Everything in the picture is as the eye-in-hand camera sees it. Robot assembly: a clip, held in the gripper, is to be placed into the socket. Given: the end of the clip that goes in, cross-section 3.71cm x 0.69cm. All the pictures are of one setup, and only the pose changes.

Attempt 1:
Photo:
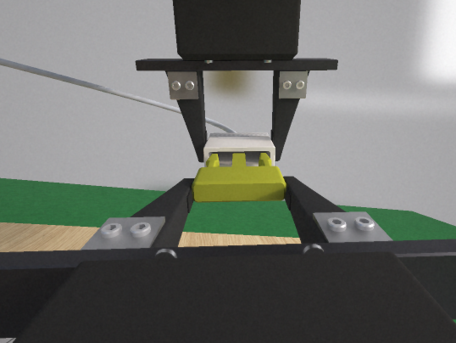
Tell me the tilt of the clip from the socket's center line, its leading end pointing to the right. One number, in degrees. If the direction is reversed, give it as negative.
0
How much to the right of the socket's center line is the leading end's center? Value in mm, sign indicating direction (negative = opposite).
-0.3
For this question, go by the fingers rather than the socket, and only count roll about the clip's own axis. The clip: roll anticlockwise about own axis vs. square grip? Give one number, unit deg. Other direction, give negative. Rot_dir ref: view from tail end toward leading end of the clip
0
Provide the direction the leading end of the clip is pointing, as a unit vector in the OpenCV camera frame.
[-0.04, -0.25, 0.97]
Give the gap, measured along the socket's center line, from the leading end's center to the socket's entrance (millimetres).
2.4

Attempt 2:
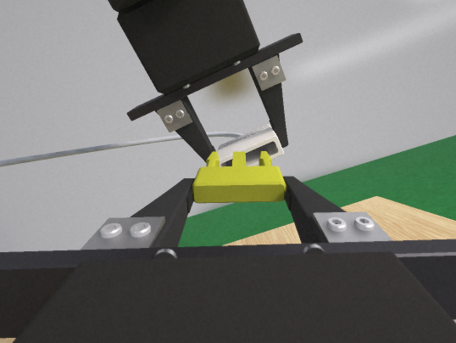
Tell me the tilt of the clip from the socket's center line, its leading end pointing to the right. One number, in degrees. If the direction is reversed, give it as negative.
1
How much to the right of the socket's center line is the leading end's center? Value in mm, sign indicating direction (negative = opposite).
-6.3
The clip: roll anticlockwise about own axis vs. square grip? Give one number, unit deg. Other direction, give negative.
0
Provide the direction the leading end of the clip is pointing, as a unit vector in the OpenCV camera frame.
[-0.03, -0.29, 0.96]
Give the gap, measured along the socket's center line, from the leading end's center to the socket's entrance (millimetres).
10.0

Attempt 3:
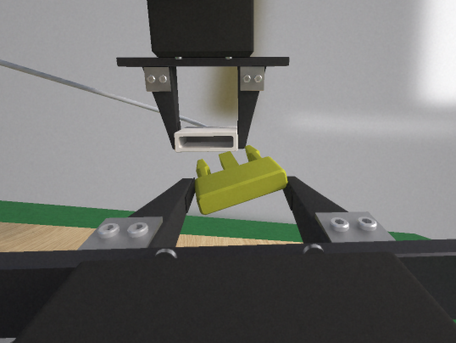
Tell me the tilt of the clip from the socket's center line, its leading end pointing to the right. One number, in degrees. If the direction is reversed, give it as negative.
-13
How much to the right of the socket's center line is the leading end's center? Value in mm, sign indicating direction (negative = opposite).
14.8
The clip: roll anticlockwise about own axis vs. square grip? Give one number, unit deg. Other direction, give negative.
12
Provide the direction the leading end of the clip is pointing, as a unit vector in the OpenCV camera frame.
[-0.25, -0.27, 0.93]
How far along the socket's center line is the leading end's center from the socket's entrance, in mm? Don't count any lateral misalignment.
Unclear when looking along the axis: about 21 to 41 mm. A look from the side would settle it.

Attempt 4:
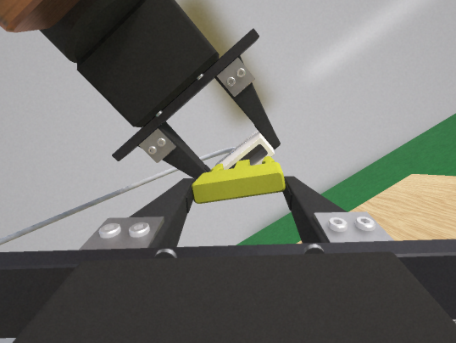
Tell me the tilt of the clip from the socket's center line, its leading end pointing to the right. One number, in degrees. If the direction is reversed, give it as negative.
2
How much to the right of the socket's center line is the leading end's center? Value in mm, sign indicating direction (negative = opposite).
2.2
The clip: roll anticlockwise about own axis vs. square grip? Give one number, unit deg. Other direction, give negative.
9
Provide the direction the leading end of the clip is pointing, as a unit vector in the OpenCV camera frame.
[0.05, -0.12, 0.99]
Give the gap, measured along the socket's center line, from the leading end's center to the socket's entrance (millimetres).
1.0

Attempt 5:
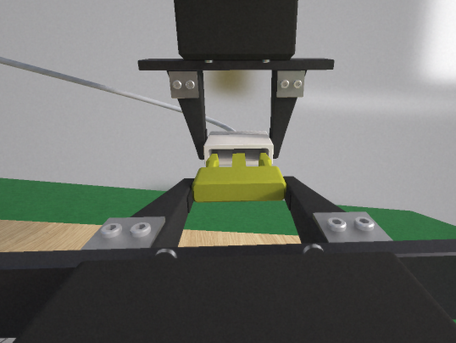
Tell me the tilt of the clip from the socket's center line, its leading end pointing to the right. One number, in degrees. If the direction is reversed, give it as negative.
0
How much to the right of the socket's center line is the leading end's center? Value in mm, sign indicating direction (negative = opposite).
0.0
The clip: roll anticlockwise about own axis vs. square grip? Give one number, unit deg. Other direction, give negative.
0
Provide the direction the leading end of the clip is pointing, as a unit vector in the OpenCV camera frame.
[-0.04, -0.25, 0.97]
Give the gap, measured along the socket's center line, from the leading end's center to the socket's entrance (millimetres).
7.4

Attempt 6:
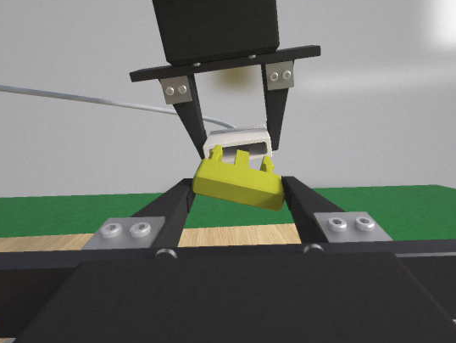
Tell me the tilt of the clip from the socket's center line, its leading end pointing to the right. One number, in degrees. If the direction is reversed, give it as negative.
2
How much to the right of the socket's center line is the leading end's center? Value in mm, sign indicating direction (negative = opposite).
2.7
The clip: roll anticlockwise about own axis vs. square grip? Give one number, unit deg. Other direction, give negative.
-14
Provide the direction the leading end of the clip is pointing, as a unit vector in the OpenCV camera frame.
[0.01, -0.31, 0.95]
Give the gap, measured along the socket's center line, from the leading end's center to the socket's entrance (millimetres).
11.8

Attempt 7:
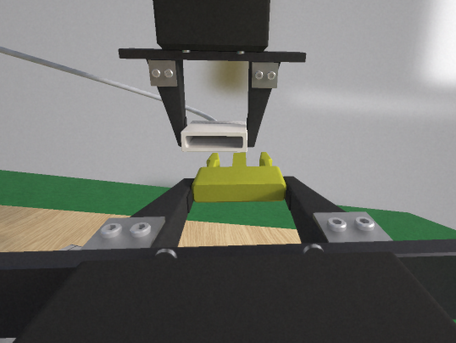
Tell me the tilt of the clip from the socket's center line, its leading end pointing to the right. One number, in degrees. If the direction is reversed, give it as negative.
0
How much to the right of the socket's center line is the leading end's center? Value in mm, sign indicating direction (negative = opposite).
17.6
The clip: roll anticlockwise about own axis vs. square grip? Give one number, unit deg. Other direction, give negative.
0
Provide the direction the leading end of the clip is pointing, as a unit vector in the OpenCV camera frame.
[-0.03, -0.27, 0.96]
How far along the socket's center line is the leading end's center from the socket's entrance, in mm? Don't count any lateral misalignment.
Unclear from this far: about 12 to 31 mm. A closer look would settle it.

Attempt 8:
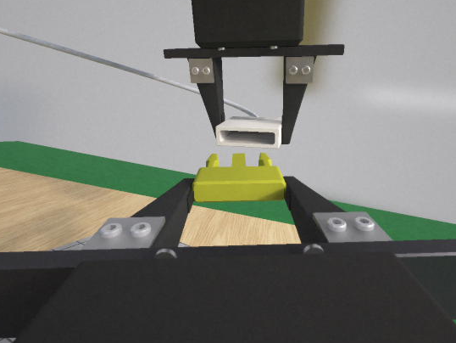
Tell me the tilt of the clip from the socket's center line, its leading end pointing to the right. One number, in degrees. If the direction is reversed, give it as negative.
-15
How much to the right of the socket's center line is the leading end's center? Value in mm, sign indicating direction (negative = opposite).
-0.1
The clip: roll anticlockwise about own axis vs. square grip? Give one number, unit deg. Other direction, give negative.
0
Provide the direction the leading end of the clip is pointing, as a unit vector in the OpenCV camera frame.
[-0.04, -0.25, 0.97]
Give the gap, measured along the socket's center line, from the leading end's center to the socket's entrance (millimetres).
21.6
